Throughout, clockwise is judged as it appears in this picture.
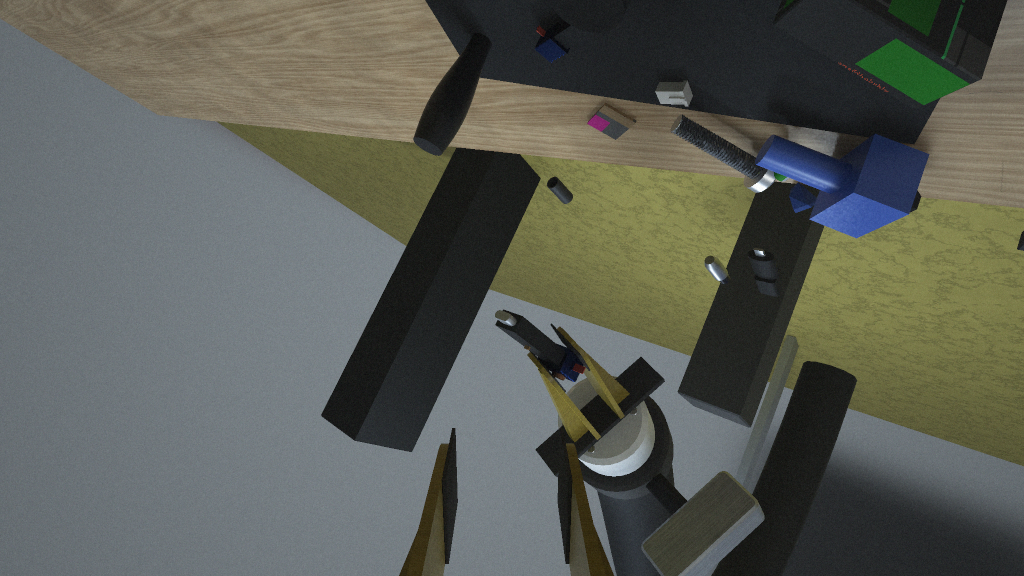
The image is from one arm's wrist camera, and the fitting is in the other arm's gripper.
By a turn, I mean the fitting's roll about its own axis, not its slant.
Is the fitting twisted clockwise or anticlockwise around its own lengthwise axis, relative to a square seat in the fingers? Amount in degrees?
Anticlockwise, 22°

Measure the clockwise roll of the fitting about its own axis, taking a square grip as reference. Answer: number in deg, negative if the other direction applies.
-22

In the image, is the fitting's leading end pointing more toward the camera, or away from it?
Toward
